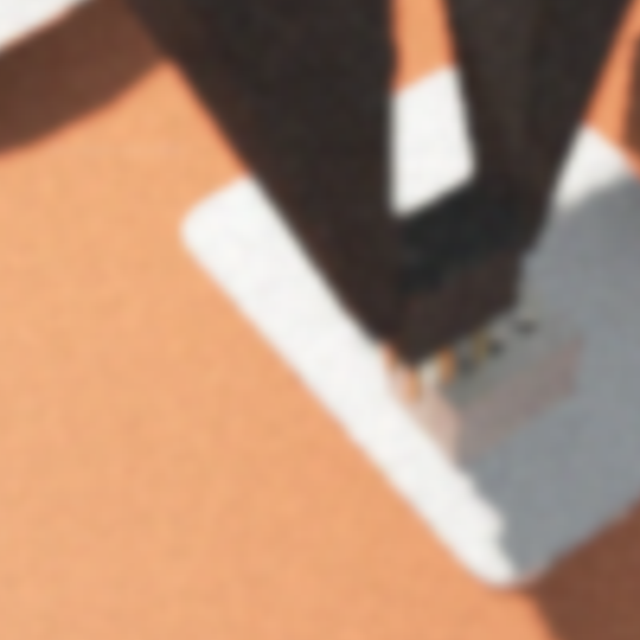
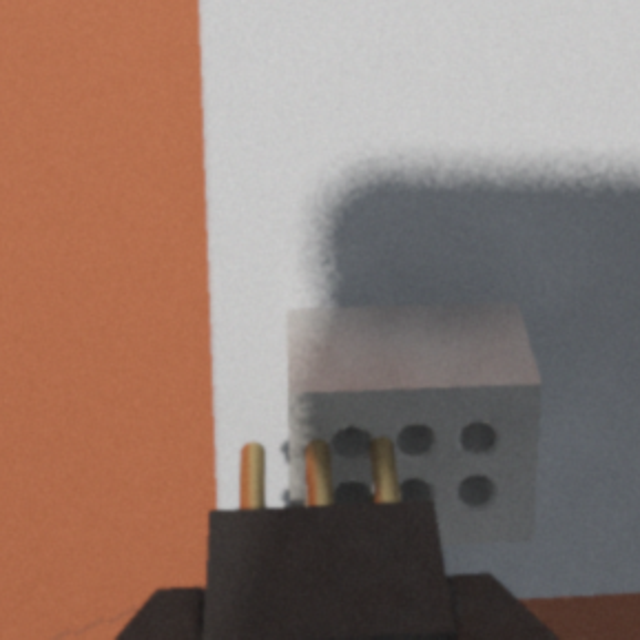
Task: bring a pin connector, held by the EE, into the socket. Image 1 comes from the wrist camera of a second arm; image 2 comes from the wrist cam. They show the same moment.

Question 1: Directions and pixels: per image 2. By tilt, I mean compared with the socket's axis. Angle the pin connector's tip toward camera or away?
away
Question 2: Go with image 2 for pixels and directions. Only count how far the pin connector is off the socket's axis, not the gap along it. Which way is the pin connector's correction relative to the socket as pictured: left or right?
Right
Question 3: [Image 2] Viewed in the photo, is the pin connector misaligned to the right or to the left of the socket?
Left
